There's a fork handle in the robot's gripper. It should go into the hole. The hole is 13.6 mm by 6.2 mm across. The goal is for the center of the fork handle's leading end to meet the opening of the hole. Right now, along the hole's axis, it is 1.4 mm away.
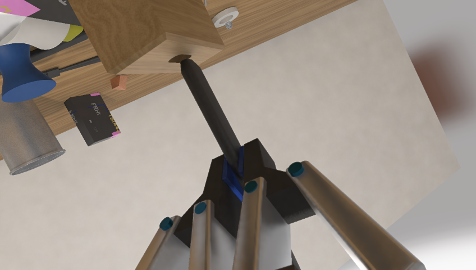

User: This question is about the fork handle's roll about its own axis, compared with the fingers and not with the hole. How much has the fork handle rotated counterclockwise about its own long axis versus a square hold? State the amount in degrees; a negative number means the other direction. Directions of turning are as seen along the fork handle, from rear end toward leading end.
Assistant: 0
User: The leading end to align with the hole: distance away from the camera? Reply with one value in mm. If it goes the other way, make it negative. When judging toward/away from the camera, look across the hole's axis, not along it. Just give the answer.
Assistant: -1.4
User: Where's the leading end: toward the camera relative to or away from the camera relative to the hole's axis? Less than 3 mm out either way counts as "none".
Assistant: none
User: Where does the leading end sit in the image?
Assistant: x=186, y=61
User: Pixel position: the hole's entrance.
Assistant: x=180, y=58
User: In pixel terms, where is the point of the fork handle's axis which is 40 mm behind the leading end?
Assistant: x=233, y=150
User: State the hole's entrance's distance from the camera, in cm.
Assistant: 11.8 cm
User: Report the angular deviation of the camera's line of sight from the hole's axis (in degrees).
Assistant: 76 deg
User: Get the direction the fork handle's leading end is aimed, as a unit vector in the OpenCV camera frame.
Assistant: [-0.46, -0.89, -0.07]
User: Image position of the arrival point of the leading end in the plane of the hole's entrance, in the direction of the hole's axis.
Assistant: x=184, y=57
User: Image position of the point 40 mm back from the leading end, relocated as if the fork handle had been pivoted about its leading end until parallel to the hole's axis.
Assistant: x=233, y=150
